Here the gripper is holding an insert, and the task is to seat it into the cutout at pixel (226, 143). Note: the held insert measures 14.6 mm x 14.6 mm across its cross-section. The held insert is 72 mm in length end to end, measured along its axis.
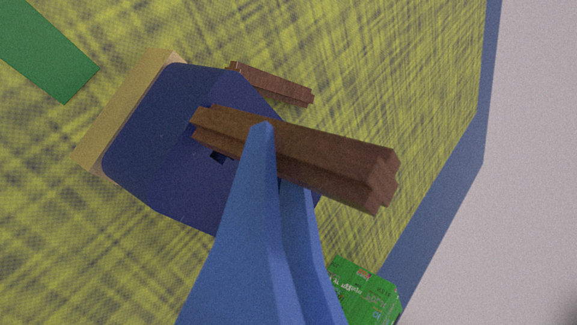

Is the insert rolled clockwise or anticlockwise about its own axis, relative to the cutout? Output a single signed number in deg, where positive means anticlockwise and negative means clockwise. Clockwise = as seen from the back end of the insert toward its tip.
0
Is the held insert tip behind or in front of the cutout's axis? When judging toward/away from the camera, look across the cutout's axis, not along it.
in front
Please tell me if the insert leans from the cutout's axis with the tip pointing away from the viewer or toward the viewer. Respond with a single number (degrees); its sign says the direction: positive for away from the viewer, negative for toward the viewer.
2
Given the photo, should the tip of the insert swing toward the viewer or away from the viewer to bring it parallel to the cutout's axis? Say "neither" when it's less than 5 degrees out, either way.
neither
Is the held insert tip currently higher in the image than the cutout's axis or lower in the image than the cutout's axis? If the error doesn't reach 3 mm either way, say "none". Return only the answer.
higher
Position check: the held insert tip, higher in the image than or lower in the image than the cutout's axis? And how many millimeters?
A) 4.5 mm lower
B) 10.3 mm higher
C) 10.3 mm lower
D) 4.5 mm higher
D
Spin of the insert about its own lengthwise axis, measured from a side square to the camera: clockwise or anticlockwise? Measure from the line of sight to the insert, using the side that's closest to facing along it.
clockwise
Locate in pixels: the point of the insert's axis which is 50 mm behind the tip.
[310, 158]
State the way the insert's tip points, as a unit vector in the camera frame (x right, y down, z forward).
[-0.71, -0.25, 0.65]
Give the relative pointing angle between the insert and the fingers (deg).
57 degrees
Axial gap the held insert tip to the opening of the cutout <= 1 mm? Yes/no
yes
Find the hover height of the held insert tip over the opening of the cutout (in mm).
0.5 mm
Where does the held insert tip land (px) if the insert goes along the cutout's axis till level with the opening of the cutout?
[207, 124]
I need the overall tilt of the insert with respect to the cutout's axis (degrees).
2 degrees
